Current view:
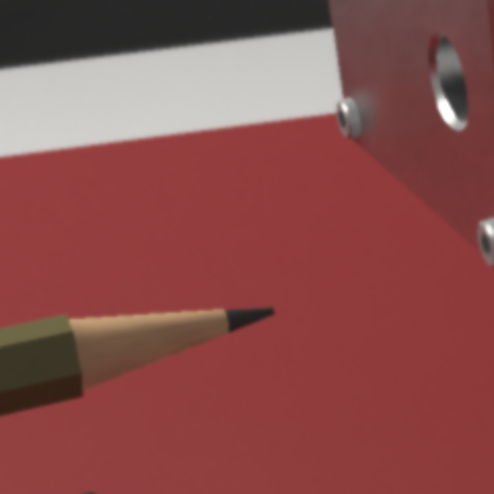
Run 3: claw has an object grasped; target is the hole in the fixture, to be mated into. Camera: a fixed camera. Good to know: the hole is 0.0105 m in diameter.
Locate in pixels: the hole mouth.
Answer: [447, 81]
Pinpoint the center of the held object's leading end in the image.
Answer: [273, 310]
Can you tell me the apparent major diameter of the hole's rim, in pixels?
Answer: 88 px
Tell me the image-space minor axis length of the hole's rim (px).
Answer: 28 px
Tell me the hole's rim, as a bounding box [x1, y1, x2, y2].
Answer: [430, 38, 465, 123]
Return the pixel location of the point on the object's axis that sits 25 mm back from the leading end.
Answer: [65, 357]
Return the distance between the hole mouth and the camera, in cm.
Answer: 21.0 cm
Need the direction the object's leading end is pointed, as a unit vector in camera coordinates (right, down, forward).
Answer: [0.89, -0.17, 0.42]
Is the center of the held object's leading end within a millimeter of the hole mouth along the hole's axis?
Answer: no
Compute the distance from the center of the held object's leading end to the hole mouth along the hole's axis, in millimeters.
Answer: 22.8 mm
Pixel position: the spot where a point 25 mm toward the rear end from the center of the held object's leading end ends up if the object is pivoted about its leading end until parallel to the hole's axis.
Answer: [68, 369]
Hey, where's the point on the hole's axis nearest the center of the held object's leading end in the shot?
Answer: [262, 125]
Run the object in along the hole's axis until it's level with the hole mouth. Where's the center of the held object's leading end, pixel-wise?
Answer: [443, 262]
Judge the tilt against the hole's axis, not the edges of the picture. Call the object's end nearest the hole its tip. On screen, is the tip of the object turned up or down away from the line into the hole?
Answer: down
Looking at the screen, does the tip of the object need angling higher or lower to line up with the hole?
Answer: Higher
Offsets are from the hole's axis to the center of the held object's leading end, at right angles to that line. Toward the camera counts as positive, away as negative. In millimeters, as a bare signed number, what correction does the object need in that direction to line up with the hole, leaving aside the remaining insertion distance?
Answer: 19.8
